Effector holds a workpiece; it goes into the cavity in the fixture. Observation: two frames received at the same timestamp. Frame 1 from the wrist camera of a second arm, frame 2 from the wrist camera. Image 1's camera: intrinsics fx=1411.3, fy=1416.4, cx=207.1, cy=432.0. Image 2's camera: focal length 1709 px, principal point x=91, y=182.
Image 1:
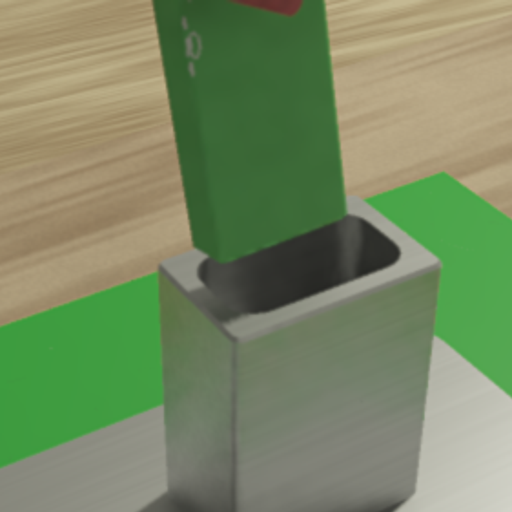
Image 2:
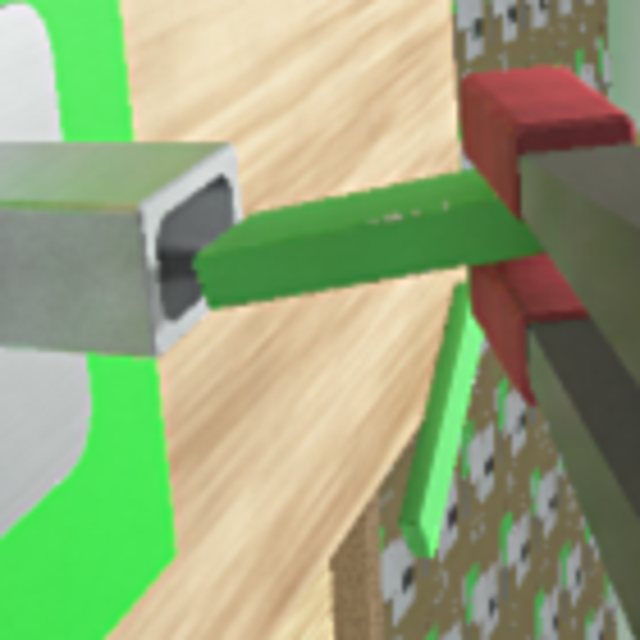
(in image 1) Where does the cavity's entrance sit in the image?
x=299, y=261

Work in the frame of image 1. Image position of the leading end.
x=271, y=234

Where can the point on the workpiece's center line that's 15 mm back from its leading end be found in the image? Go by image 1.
x=250, y=80

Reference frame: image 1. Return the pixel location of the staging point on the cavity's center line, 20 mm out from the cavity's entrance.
x=306, y=75

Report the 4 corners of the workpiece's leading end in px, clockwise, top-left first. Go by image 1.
x=198, y=250, x=316, y=205, x=343, y=218, x=222, y=264

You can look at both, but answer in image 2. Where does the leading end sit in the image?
x=228, y=261

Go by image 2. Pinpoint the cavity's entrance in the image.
x=198, y=246

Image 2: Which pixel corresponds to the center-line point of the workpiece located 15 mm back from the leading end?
x=371, y=234

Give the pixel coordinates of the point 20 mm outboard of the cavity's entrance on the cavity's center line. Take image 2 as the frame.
x=393, y=253

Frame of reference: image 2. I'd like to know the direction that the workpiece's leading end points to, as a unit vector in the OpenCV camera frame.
[-0.84, 0.19, 0.51]

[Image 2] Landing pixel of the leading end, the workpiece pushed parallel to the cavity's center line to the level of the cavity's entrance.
x=184, y=259

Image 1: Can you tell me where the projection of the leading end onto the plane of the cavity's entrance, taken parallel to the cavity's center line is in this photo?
x=270, y=273

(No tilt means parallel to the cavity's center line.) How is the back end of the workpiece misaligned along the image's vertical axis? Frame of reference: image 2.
Tilted up

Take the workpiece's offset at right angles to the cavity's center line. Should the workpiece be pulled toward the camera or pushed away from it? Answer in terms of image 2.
pushed

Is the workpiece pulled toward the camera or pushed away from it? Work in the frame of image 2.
pulled

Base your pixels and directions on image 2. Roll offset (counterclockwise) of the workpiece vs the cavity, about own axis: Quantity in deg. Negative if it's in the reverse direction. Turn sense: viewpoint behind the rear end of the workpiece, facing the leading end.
0

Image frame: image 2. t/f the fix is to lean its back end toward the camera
false

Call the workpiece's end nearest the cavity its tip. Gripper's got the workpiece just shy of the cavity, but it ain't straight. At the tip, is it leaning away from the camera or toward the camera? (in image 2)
Away

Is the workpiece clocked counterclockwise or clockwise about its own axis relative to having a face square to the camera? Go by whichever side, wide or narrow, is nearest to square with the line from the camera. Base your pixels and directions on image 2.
counterclockwise

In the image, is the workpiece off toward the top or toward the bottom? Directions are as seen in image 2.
Bottom
